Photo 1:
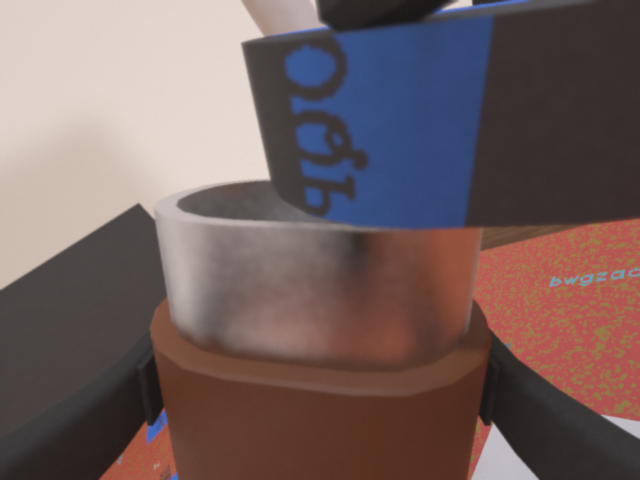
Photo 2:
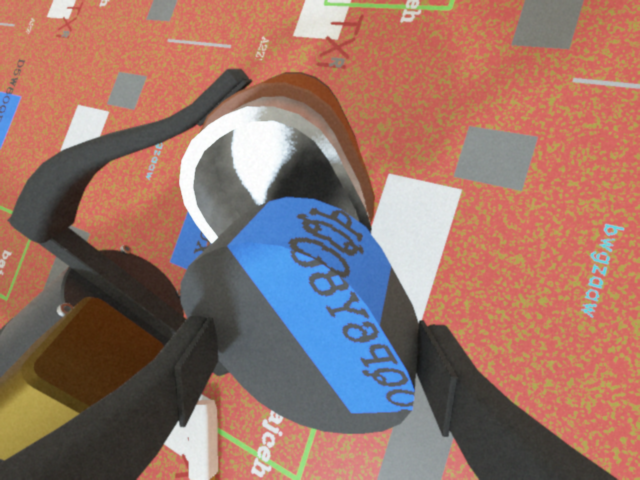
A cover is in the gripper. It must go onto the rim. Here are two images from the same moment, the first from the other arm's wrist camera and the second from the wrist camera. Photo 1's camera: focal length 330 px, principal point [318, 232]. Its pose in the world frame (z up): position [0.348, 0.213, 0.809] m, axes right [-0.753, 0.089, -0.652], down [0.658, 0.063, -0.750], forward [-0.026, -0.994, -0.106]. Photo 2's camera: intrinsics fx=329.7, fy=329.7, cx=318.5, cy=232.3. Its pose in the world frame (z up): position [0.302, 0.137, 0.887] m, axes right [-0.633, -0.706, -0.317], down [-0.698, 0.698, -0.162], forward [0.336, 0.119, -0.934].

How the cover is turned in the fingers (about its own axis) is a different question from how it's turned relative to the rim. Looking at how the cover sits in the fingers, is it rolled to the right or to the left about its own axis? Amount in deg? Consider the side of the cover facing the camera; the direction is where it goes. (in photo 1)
Right, 33°
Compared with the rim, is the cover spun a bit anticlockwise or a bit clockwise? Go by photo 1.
anticlockwise
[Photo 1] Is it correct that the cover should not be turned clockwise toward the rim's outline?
No
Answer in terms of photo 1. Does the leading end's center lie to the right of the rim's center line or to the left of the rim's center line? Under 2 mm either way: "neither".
Right
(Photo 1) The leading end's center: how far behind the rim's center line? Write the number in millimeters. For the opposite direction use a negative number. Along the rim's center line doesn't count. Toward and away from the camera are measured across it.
-0.3
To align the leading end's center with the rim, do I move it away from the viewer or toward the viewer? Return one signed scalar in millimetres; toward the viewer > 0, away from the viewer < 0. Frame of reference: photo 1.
-0.3
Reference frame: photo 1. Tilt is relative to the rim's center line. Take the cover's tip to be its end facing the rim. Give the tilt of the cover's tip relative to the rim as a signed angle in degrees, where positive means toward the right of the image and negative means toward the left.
+4°
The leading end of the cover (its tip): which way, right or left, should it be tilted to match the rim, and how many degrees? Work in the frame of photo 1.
Left, 4°
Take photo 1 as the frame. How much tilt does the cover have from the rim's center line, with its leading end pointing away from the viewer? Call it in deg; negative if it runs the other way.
16
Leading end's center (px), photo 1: [453, 151]
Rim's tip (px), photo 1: [317, 195]
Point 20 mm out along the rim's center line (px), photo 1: [316, 78]
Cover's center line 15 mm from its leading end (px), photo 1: [464, 49]
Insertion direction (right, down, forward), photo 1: [0.01, 0.95, 0.30]
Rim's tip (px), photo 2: [279, 216]
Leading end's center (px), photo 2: [318, 296]
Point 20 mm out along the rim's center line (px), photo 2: [268, 256]
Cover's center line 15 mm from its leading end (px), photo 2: [299, 338]
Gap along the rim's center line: 8.1 mm
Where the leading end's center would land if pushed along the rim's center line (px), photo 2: [318, 279]
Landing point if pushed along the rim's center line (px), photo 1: [448, 199]
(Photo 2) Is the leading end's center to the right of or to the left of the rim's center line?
Right
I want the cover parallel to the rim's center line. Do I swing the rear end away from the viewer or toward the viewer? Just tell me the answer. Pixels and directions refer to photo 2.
Toward
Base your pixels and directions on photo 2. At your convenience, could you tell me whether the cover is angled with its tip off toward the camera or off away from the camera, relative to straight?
Toward
